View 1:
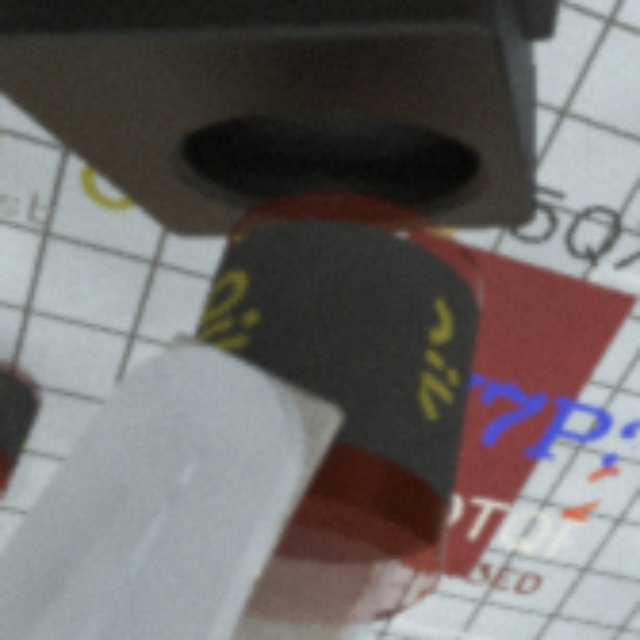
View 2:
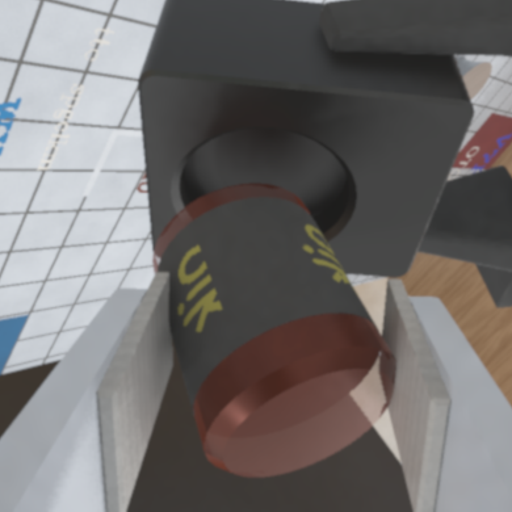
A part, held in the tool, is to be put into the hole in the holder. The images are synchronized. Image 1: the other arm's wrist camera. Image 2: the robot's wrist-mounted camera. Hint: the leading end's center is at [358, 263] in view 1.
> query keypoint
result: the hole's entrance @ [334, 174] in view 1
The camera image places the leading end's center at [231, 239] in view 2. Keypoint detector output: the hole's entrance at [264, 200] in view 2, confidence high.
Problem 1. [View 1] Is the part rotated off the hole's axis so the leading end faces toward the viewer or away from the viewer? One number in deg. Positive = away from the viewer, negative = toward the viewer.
20
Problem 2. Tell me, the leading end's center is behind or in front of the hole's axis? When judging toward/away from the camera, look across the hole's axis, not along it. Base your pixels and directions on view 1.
Behind
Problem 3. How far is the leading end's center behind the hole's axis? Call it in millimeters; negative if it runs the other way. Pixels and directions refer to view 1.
5
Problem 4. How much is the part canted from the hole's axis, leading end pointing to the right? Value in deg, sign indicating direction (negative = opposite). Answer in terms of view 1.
9
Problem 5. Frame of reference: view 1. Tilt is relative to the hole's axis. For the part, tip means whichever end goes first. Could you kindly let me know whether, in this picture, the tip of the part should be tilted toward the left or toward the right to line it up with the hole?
The tip should be tilted toward the left.
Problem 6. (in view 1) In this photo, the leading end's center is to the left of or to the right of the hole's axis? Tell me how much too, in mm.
Right, 3 mm
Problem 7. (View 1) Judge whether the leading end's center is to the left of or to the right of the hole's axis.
Right
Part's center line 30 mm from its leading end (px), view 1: [303, 497]
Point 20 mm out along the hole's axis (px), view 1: [326, 344]
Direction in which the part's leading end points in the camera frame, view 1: [0.06, -0.78, 0.62]
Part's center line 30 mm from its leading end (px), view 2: [290, 375]
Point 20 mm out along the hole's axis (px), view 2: [259, 283]
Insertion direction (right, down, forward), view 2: [0.00, -0.71, 0.71]
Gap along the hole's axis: 9 mm
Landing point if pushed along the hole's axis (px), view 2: [235, 204]
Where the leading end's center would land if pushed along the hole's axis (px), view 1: [361, 190]
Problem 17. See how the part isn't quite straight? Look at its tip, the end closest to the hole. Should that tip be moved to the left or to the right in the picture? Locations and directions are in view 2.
Right
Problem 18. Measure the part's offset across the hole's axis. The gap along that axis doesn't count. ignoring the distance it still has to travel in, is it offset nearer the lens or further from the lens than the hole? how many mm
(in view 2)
further from the lens, 2 mm
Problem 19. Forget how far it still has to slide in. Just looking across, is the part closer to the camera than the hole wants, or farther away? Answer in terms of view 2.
farther away
